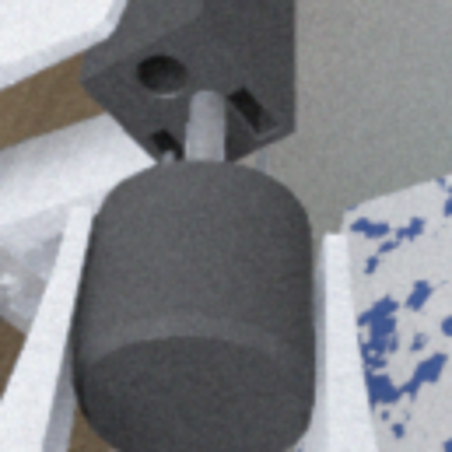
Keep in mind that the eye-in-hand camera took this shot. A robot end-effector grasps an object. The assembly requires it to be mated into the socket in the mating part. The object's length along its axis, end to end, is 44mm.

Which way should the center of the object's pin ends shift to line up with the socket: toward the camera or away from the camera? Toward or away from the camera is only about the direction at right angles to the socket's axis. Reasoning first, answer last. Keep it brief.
Tip at [213, 137], socket at [189, 108]
Gap along the axis ≈ 0.2 mm
Pushed straight in, it lands at [213, 136]
Its miss has a component of 26.4 px away from the camera
Scale that way ≈ 5.89 px/mm
Offset = 26.4 / 5.89 = 4.5 mm
=> toward
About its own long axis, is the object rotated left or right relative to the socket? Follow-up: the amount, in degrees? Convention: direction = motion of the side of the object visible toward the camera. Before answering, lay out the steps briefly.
Across its tip, its midline runs from [161, 140] to [267, 135]
Matched to the socket, that would run from [170, 159] to [258, 115]
So it's rolled about 28° right
=> 28 degrees right
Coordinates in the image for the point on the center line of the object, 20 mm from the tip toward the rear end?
[205, 247]
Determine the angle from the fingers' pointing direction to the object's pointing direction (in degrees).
2
